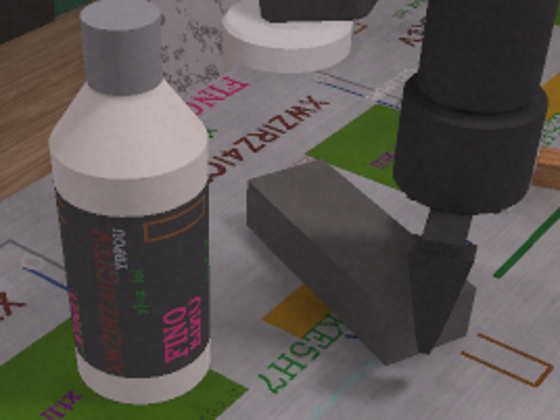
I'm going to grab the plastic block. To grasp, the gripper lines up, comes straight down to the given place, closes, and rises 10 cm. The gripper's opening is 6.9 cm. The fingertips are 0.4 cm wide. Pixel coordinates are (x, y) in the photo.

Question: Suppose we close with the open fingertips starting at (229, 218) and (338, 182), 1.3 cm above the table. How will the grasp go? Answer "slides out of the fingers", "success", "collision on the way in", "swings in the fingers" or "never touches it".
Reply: success
